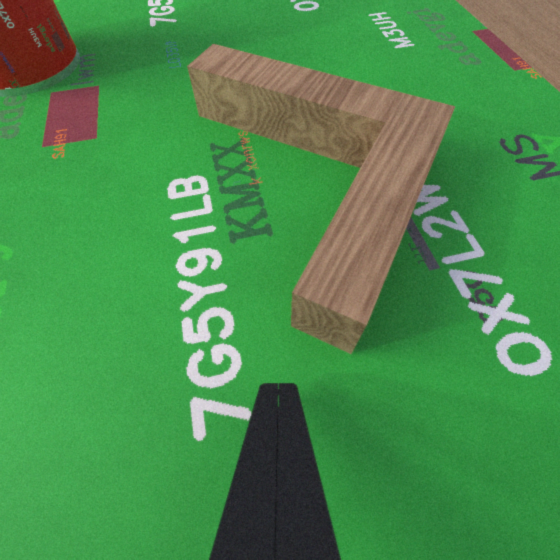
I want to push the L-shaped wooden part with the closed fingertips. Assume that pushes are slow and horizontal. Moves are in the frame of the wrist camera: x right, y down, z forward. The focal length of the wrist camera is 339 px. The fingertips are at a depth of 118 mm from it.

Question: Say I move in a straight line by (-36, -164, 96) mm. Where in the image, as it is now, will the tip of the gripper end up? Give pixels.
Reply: (222, 79)

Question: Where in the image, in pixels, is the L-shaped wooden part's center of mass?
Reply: (332, 153)

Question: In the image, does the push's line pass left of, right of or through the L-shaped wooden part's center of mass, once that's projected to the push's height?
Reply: Left of it

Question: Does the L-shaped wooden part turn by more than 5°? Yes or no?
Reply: Yes
